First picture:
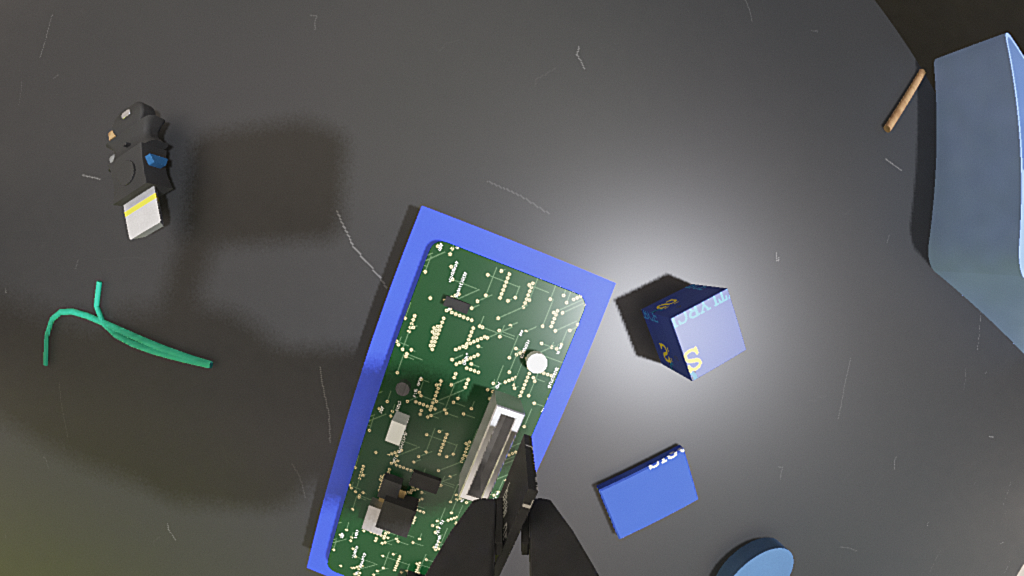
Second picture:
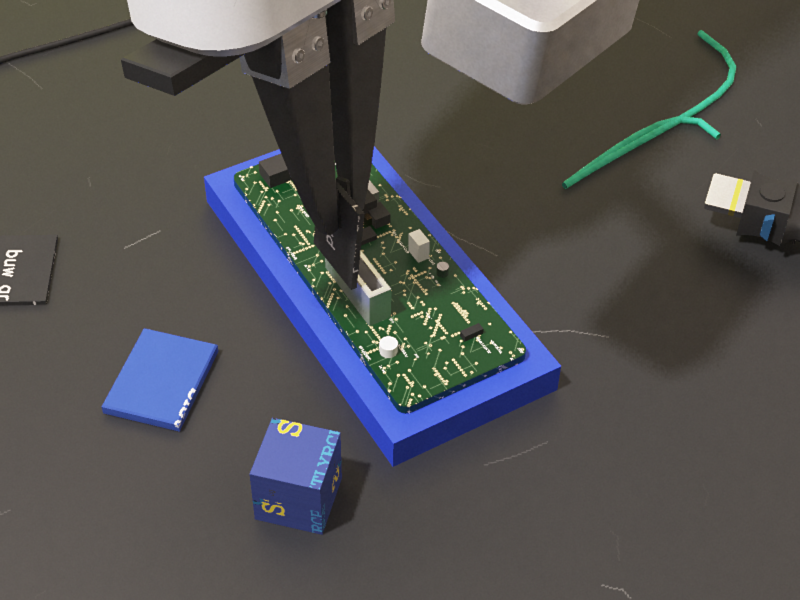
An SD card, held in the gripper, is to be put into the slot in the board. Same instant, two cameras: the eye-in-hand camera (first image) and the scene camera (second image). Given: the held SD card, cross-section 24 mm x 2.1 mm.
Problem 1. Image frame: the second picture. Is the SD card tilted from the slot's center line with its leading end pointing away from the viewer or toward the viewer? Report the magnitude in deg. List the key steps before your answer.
If it were straight, the SD card would be seen about 44° from end-on
It's seen about 46° from end-on
Its tail end leans 46 - 44 = 2° away from the viewer, so its leading end points toward the viewer
Final answer: Toward, 2°
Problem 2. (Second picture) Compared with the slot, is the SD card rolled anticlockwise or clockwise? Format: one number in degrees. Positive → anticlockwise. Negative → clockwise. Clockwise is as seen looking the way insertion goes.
2
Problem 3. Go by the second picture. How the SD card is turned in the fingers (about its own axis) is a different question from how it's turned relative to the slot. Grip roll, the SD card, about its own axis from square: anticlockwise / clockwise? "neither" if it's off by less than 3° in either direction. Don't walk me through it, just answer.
Clockwise
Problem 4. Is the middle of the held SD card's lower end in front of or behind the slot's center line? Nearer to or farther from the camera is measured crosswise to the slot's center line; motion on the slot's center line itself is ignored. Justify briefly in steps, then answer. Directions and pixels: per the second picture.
The second picture: leading end at (334, 265), slot at (357, 262)
The first picture: leading end at (512, 472), slot at (490, 458)
Let g be the gap along the axis, d the offset away from the second picture's camera, and s the offset to the right in the second picture
s ≈ -7.2 mm
In the second picture it looks -0.8 mm out along the axis: 0.69 g + 0.72 d + 0.01 s = -0.8
In the first picture it looks 5.5 mm across the axis (right is positive): -0.8 d - 0.6 s = 5.5
Solving: g = 0.5 mm, d = -1.5 mm
Final answer: In front
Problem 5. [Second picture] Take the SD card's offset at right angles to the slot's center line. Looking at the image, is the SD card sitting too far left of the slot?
Yes
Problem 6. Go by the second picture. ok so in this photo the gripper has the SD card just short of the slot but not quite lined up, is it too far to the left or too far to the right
too far to the left
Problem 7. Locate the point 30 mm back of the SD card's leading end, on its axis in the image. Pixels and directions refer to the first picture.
(512, 531)
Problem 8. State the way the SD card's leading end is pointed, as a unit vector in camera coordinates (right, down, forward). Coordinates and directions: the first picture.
[0.00, -0.02, 1.00]
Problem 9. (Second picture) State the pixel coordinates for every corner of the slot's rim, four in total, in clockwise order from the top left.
(332, 240), (343, 235), (382, 286), (371, 290)
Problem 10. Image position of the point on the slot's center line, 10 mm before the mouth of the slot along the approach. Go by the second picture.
(357, 240)
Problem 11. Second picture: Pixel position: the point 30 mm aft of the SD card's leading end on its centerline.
(341, 195)
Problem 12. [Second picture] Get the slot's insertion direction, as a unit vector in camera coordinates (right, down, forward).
[-0.01, 0.67, 0.74]
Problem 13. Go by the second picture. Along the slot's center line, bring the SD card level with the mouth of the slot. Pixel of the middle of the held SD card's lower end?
(334, 266)
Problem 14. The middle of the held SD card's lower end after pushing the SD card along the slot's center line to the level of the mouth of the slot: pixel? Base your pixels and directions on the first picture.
(512, 472)
